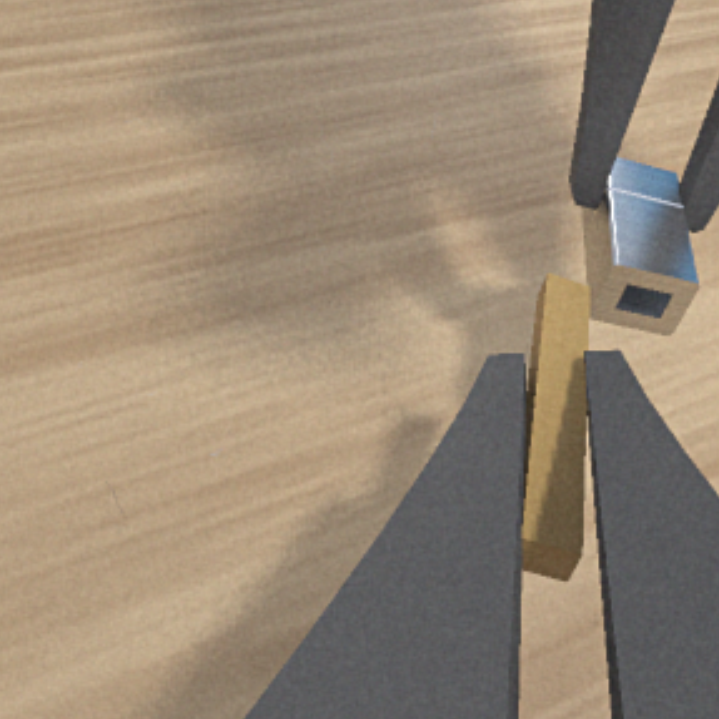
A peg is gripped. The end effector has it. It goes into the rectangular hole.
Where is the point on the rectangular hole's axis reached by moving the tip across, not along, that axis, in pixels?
[645, 315]

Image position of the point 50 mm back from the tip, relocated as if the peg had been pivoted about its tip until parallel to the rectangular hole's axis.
[573, 542]

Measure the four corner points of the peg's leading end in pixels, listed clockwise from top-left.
[547, 272], [590, 286], [579, 310], [537, 296]

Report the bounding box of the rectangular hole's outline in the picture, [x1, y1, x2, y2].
[614, 283, 673, 318]

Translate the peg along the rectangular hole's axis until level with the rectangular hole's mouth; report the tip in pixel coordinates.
[563, 278]

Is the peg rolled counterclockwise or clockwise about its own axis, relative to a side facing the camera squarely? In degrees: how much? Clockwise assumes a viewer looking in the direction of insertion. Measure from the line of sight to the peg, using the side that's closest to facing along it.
clockwise, 17 degrees

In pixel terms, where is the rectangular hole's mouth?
[643, 301]

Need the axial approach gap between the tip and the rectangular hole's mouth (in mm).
3.5 mm

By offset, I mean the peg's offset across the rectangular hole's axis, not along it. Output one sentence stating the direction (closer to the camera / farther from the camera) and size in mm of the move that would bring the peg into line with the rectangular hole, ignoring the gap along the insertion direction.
Move it 7.5 mm farther from the camera.

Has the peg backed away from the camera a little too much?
No

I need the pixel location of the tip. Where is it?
[563, 291]

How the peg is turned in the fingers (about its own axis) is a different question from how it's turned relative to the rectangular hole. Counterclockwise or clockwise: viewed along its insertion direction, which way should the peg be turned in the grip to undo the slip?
It should be turned counterclockwise in the grip.

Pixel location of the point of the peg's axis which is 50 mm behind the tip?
[548, 504]

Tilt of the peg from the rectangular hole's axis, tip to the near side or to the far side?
far side

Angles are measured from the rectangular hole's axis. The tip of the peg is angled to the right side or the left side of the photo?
It is angled to the right side.
